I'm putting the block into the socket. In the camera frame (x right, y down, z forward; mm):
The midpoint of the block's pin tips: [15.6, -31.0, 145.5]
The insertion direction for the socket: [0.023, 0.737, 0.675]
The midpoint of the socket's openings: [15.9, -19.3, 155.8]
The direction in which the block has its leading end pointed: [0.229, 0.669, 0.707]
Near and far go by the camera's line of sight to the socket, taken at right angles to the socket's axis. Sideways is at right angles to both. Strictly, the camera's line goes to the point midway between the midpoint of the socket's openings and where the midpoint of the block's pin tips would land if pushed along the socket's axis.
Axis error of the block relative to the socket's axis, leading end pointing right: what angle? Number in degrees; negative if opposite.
11
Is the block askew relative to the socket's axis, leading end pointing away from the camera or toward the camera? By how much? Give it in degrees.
5° away
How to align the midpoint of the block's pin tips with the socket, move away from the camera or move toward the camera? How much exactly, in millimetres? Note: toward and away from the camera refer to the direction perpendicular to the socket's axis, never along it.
0.3 mm toward
